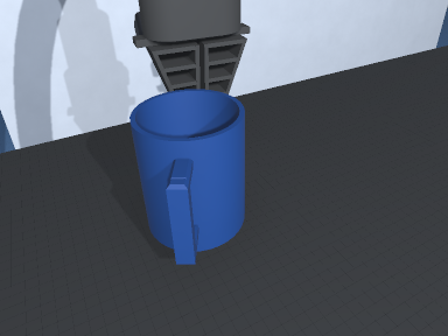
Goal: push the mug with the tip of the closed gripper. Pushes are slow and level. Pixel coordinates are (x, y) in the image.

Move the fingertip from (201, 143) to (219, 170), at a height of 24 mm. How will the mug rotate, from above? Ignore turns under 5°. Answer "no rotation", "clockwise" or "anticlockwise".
clockwise

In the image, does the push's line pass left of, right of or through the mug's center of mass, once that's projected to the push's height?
Right of it
